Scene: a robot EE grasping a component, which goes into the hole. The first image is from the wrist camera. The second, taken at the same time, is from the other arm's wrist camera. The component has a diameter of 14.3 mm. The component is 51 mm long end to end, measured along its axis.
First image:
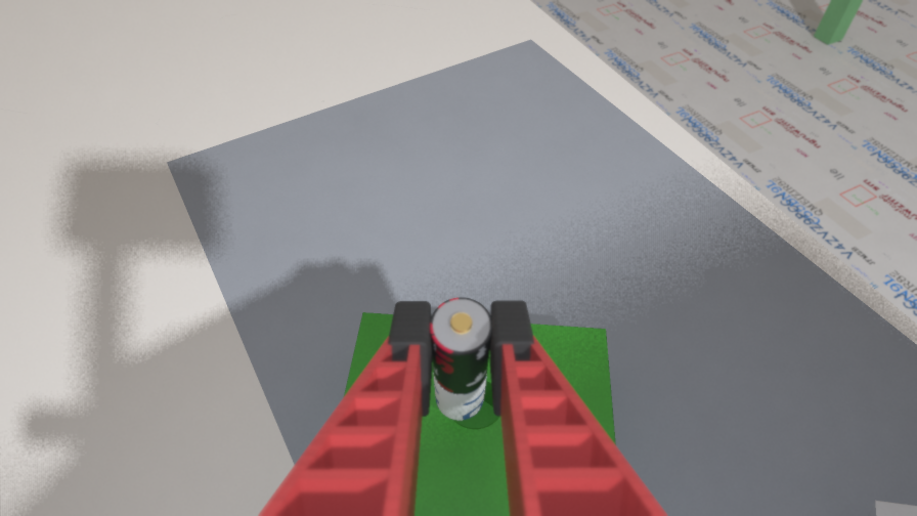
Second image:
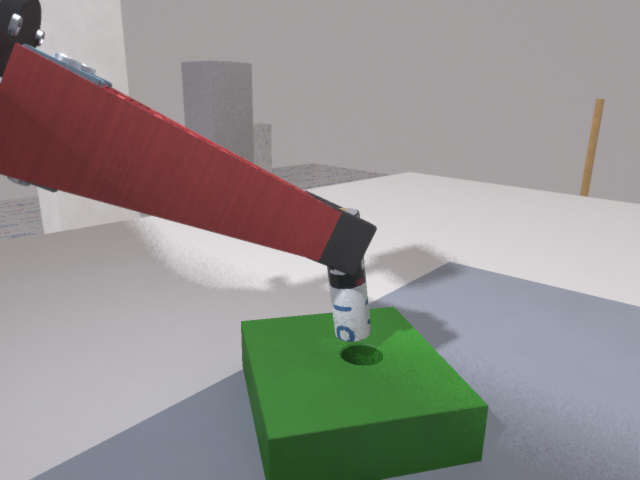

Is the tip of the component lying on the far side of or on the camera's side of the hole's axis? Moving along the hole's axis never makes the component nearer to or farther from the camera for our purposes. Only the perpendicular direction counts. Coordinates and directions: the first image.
Camera's side

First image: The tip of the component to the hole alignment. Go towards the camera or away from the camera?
Away

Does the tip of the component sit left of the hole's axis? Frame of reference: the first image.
Yes

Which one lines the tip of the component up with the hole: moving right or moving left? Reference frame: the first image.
Right

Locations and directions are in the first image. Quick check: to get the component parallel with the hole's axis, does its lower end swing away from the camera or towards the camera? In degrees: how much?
Towards, 8°

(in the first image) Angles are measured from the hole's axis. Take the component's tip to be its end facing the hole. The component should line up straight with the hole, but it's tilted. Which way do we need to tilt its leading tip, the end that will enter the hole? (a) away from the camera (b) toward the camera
b

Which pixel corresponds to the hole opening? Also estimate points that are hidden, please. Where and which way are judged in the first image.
[474, 401]

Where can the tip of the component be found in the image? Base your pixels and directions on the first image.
[459, 396]

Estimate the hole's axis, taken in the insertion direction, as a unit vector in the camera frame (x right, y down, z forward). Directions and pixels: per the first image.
[0.01, 0.64, 0.77]

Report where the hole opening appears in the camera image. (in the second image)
[362, 353]

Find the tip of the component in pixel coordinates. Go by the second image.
[353, 332]

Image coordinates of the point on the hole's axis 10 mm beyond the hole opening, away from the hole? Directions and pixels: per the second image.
[363, 330]

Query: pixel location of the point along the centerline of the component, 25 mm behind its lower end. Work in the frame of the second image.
[346, 275]

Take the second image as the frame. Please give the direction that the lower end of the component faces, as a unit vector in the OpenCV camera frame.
[0.12, 0.93, 0.35]

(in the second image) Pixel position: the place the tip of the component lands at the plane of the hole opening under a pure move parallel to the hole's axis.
[352, 349]

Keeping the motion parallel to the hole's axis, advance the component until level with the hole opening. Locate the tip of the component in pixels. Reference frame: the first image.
[459, 407]

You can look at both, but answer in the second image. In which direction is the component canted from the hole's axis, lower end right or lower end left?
Right
